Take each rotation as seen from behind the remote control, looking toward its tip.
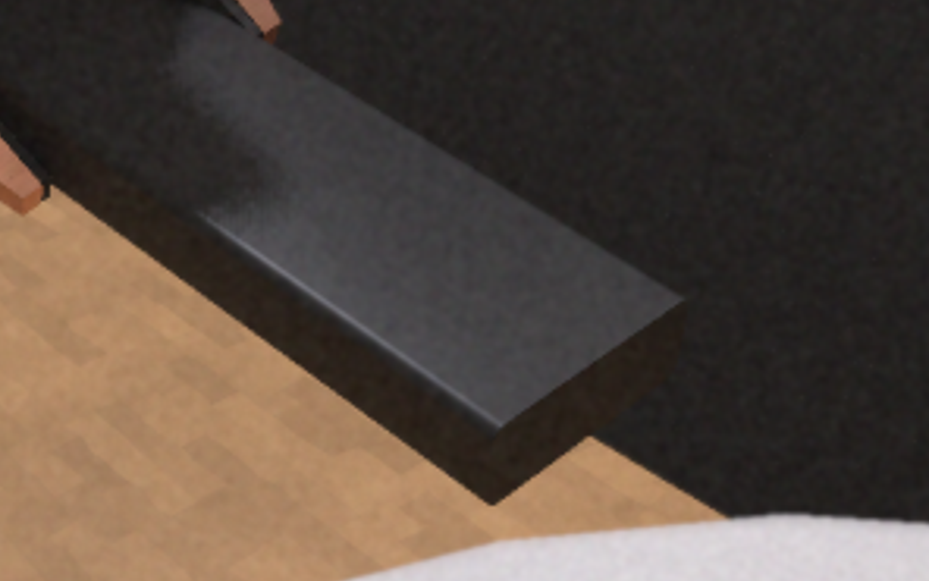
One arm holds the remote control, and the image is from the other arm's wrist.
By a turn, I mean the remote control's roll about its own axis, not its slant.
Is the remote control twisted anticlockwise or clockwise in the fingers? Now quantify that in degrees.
Anticlockwise, 12°
